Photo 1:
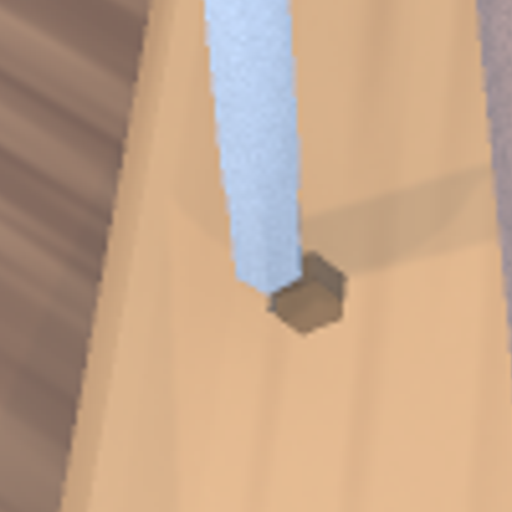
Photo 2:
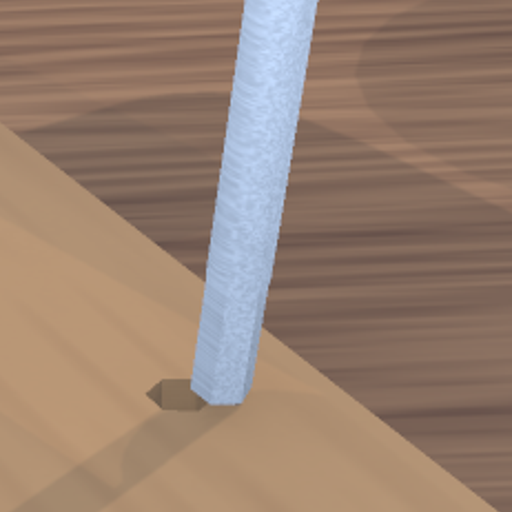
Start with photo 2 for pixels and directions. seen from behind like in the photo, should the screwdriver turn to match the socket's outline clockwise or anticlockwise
clockwise

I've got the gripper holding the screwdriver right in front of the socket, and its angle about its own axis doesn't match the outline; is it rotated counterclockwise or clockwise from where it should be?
It's rotated 9° counterclockwise from where it should be.

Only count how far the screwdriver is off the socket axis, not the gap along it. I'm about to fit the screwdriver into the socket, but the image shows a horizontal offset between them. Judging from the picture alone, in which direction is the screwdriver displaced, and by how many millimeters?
Right, 3 mm.

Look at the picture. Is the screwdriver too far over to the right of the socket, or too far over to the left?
right

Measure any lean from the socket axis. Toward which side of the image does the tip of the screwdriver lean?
Left

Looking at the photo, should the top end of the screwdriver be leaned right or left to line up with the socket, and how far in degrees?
Left, 4°

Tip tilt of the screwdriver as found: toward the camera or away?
As found, the tip is tilted 6° away from the camera.

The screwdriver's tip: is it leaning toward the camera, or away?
away

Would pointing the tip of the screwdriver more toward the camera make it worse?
No
